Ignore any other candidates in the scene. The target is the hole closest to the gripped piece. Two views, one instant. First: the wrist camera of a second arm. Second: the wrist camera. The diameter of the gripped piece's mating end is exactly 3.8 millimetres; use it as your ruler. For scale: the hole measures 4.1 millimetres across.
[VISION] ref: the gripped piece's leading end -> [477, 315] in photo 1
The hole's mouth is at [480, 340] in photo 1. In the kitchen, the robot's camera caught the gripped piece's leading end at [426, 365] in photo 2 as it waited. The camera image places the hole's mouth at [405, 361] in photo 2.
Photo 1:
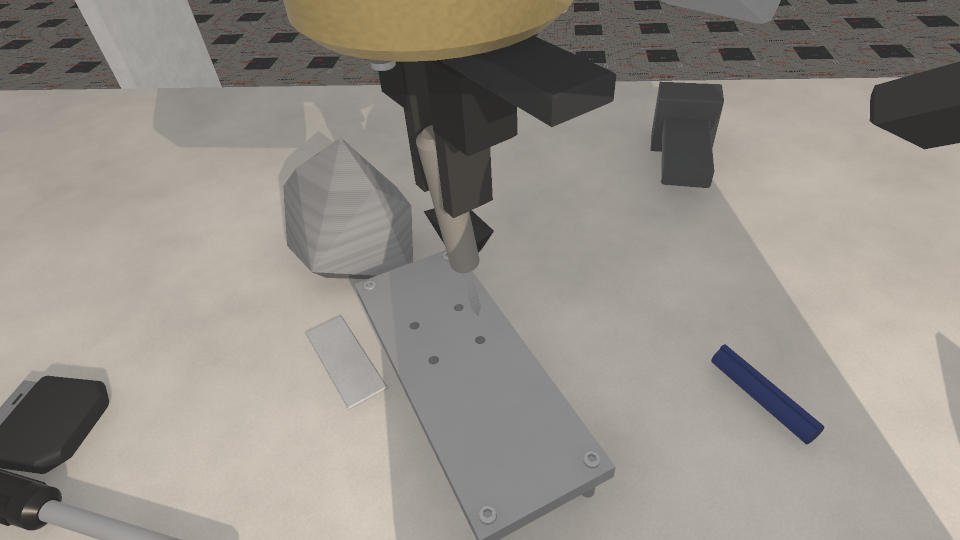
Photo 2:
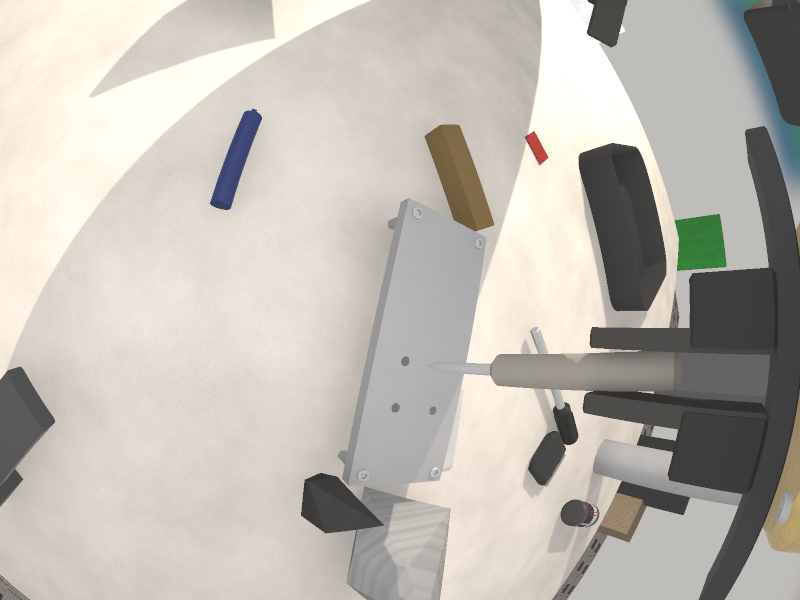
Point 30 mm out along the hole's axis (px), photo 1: [474, 286]
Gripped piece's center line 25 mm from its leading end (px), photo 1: [468, 275]
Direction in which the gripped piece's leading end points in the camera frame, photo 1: [0.13, 0.61, 0.78]
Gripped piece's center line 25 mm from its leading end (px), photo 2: [479, 369]
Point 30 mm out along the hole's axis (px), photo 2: [452, 372]
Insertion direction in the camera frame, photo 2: [-0.52, 0.03, 0.85]
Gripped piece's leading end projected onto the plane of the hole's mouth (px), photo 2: [405, 361]
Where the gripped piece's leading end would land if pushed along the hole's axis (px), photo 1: [480, 340]
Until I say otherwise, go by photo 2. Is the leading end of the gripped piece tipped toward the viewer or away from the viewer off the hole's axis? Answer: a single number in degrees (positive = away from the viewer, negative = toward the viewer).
-7
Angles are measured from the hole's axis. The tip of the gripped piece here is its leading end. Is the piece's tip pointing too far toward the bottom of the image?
Yes
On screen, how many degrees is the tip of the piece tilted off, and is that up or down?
6°, down
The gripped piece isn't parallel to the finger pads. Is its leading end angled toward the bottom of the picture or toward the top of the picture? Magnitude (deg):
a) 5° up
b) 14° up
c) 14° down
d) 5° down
d
